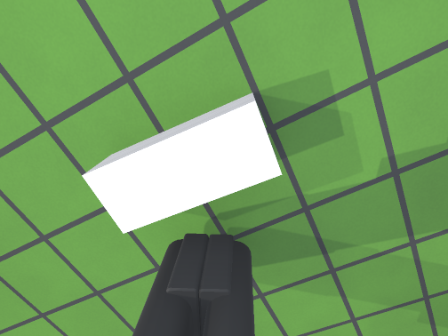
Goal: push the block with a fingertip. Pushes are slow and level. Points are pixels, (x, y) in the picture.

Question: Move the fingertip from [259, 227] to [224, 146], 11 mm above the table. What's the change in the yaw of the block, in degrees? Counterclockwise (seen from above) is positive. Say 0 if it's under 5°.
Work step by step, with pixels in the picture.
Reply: In the picture, it goes mostly up.
The center of mass is at [187, 163].
The push's line passes right of the center of mass.
Pushing up, right of the center of mass, turns it counterclockwise.
Answer: 45
